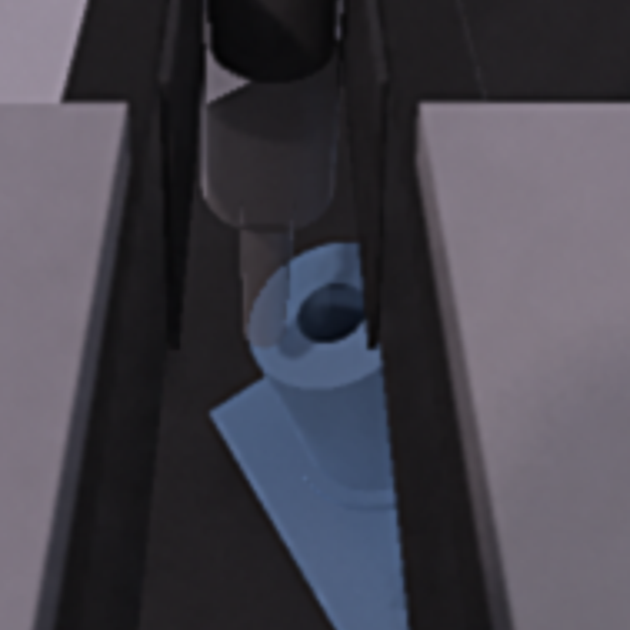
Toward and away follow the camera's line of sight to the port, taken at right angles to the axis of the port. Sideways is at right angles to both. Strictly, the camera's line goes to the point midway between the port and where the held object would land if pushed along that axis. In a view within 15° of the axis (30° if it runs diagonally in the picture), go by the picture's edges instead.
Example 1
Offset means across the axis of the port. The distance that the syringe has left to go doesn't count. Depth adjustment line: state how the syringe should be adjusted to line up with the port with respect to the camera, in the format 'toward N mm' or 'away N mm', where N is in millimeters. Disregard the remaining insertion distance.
away 4.1 mm
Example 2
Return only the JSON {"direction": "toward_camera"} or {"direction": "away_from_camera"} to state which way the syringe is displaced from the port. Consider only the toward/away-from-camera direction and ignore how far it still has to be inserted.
{"direction": "toward_camera"}
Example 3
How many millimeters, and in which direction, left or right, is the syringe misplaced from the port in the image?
8.1 mm, left
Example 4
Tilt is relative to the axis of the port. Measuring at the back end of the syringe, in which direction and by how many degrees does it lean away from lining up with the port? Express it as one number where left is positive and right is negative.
-18.2°
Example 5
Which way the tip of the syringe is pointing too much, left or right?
It points too much to the left.
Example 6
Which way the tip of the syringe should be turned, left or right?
It should be turned to the right.
